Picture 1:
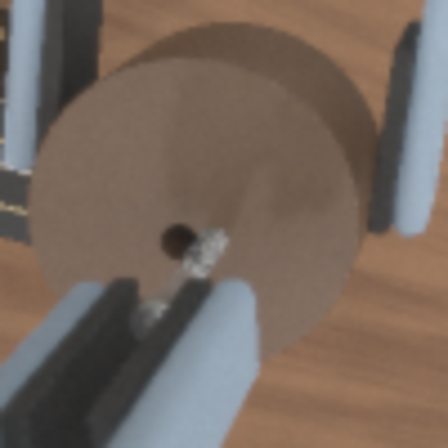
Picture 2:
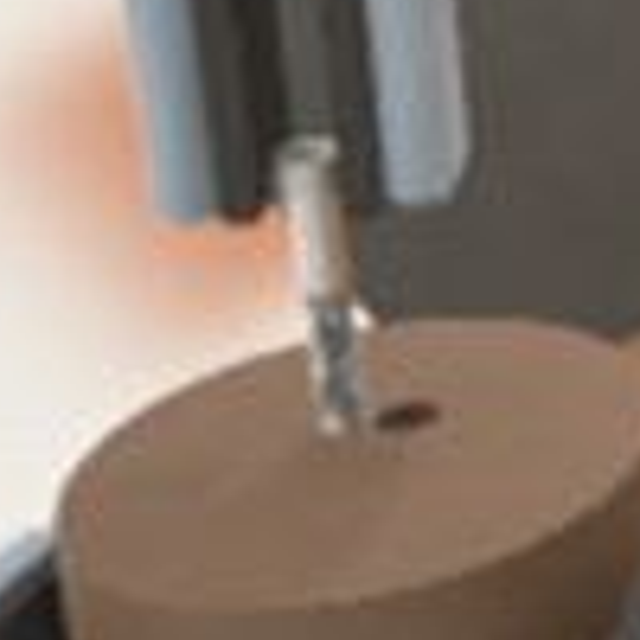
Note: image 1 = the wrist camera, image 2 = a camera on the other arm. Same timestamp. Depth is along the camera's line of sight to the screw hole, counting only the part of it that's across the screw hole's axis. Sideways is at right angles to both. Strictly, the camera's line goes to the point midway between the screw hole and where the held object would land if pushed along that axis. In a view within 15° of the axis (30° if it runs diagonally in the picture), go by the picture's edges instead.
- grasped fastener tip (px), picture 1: (213, 240)
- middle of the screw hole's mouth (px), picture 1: (179, 242)
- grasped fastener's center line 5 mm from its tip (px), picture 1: (199, 260)
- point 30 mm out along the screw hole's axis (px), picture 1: (54, 396)
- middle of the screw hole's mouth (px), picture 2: (407, 416)
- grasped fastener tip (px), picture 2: (346, 422)
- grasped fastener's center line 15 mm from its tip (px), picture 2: (314, 209)
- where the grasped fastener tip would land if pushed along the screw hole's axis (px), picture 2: (347, 424)
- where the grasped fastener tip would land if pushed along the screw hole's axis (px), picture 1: (213, 239)
